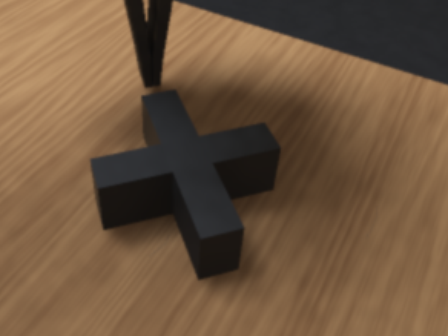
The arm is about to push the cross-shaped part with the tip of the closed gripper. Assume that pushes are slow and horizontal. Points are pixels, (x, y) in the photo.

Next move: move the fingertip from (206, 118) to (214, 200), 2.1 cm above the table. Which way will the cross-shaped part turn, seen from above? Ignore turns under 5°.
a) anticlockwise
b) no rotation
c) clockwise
c
